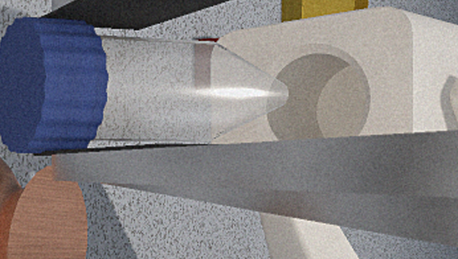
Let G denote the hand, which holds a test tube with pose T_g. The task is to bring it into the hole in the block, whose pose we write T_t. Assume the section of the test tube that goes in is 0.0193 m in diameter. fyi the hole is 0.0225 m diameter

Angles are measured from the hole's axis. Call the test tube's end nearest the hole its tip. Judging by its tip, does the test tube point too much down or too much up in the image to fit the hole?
up

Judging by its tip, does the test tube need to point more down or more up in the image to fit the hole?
down

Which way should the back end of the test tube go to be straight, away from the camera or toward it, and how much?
Toward the camera, 18.9 degrees.

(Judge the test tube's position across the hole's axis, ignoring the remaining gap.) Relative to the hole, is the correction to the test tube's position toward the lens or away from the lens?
Away from the lens

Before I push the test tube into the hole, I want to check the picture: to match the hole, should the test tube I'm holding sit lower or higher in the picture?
lower

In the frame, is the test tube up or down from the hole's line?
It's up from the line in the frame.
